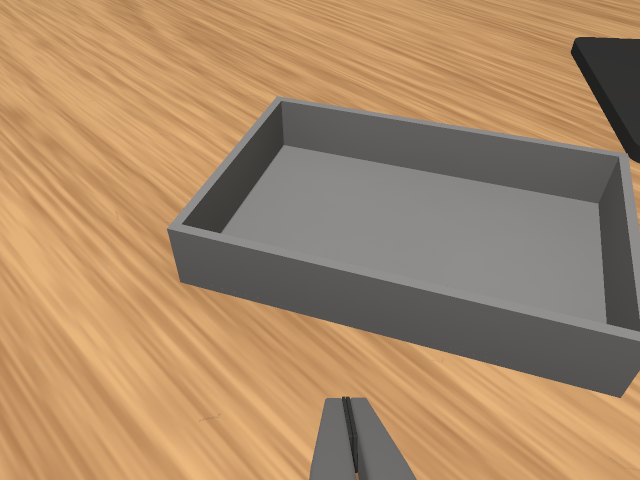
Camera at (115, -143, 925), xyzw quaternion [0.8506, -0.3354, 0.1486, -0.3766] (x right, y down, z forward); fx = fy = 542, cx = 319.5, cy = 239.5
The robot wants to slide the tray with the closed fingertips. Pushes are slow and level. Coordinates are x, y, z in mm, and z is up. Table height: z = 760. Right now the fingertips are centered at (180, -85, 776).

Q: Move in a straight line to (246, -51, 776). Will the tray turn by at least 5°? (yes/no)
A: no

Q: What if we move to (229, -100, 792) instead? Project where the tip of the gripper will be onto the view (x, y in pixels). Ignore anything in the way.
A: (490, 319)

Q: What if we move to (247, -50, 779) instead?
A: (401, 245)
